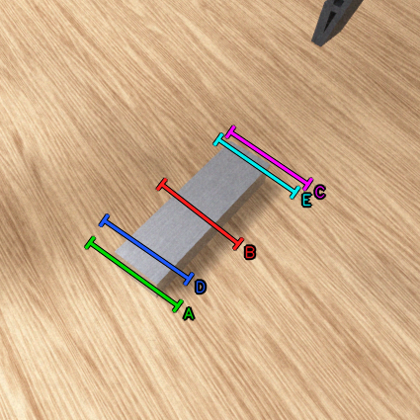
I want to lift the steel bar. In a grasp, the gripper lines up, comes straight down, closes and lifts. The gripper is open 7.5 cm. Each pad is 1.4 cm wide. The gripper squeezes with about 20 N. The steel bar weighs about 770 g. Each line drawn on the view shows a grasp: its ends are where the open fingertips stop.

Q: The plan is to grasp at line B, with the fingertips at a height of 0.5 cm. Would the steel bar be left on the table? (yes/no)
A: no
